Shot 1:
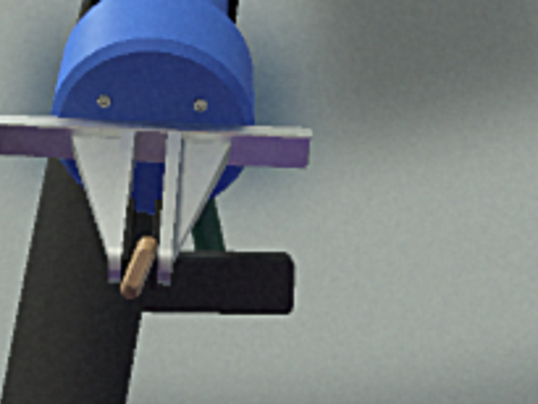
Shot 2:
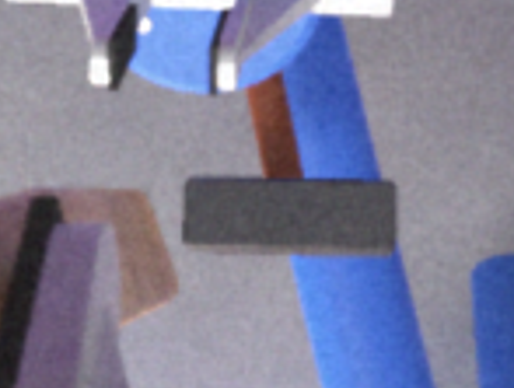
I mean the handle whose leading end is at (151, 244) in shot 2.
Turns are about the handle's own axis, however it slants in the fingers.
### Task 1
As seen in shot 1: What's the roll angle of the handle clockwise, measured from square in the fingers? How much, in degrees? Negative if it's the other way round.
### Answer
+20
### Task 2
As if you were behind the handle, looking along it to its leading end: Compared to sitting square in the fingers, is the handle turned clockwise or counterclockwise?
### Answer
Counterclockwise
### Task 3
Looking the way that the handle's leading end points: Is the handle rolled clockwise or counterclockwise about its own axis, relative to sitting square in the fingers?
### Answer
Counterclockwise
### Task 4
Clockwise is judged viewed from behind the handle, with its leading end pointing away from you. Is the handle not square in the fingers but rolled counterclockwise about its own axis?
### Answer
Yes
